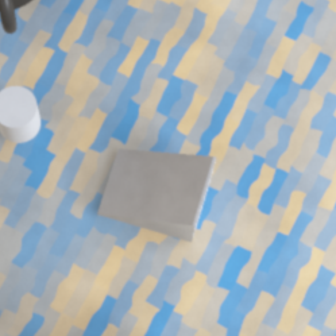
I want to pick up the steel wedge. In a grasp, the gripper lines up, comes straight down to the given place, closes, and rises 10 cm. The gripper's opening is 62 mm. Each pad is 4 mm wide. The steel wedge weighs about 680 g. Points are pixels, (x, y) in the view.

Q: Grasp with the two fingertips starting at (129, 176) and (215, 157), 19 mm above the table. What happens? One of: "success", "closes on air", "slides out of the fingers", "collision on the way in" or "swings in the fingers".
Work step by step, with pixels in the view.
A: Way in: clear.
The fingers overlap it by 20 mm from their tips.
They meet a corner or a slope.
That's too steep for friction to hold.
Answer: slides out of the fingers
